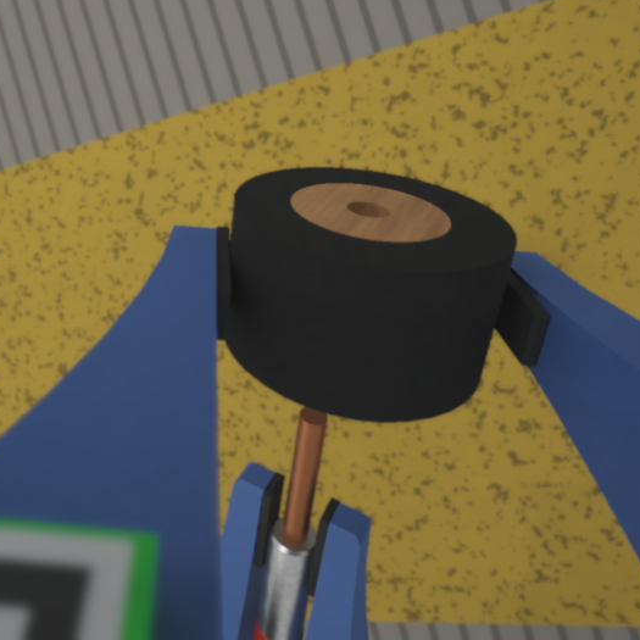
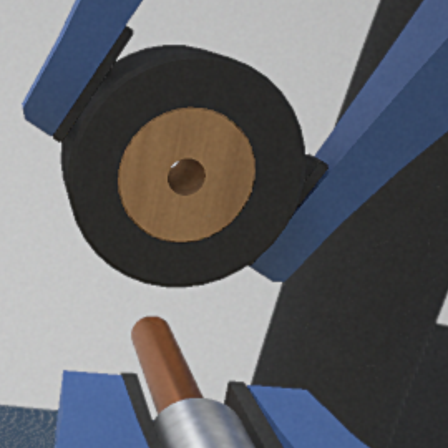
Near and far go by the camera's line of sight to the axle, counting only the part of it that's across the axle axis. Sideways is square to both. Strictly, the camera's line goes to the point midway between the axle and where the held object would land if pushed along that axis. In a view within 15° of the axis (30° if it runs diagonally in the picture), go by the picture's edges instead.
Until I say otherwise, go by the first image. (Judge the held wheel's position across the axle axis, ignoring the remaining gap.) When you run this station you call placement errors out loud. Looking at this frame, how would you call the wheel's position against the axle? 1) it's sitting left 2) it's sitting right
2

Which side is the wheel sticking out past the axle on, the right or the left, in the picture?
right

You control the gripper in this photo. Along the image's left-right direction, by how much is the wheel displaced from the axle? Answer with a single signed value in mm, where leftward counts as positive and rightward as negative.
-3.0 mm

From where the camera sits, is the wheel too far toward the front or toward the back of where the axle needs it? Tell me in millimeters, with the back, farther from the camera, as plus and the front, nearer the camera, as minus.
-17.0 mm
